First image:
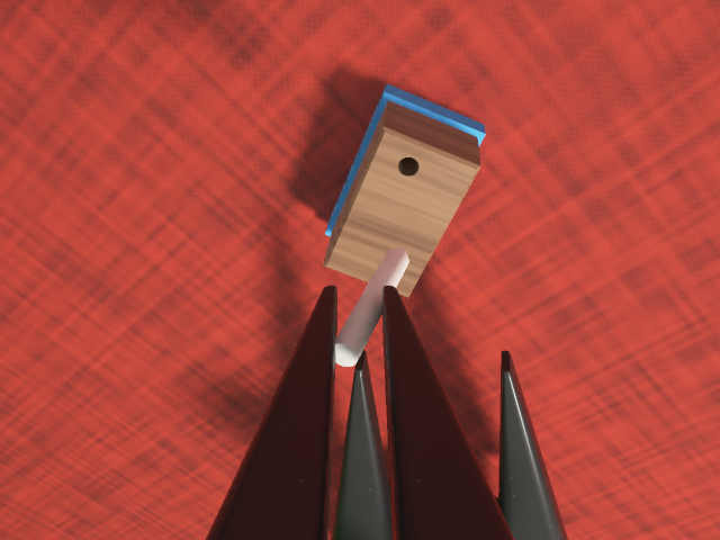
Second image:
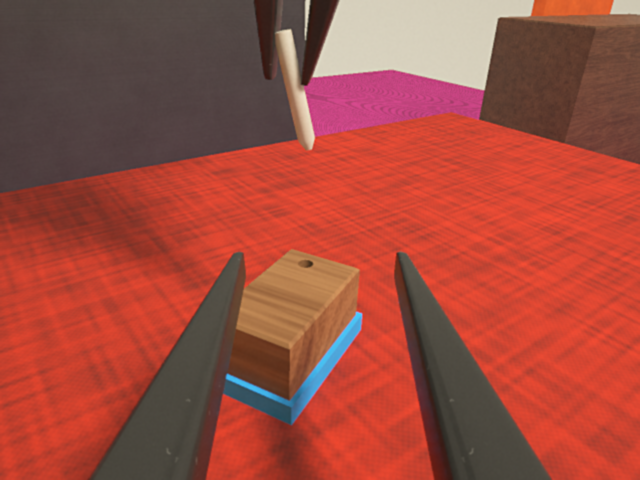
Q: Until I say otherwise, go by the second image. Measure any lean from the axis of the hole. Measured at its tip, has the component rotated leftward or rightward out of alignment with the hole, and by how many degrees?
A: Rightward, 14°
